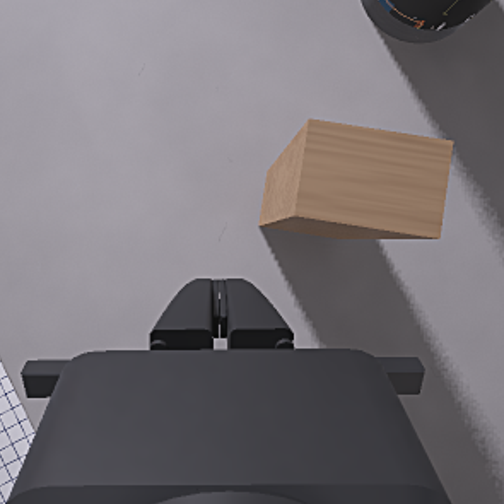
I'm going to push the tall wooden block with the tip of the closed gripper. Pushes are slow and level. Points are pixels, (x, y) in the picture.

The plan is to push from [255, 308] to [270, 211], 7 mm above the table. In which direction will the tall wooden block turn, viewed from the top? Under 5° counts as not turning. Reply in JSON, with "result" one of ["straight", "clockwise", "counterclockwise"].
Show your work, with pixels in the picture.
In the picture, it goes mostly up.
The center of mass is at [328, 195]. Projected to the push's height, it's at [305, 204].
The push's line passes left of the center of mass.
Pushing up, left of the center of mass, turns it clockwise.
Answer: {"result": "clockwise"}
